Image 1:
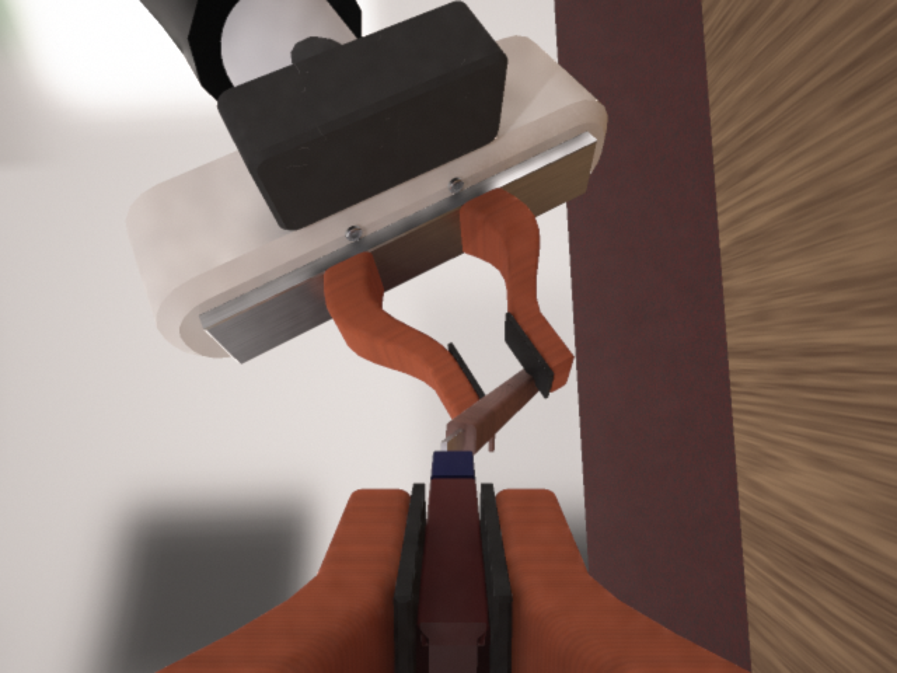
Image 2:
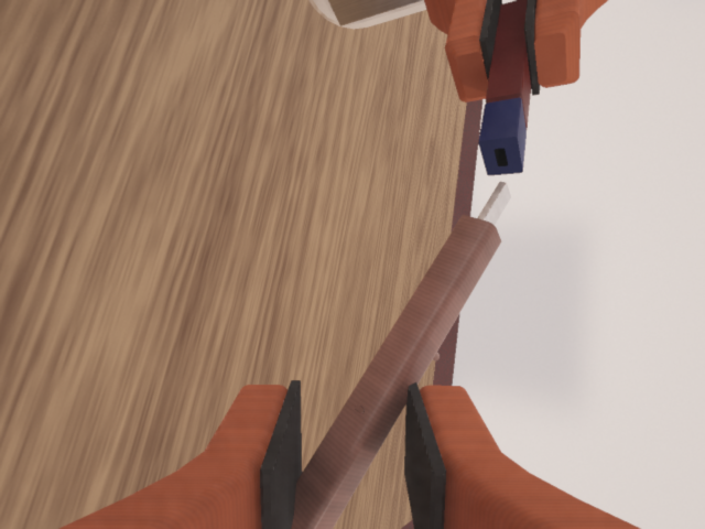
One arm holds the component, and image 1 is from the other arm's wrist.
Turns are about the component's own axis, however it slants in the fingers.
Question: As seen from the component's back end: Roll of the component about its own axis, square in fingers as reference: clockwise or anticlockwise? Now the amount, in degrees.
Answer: anticlockwise, 34°

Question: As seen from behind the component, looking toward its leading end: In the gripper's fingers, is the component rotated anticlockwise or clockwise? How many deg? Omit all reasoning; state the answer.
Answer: anticlockwise, 34°

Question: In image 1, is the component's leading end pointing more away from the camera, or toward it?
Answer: toward
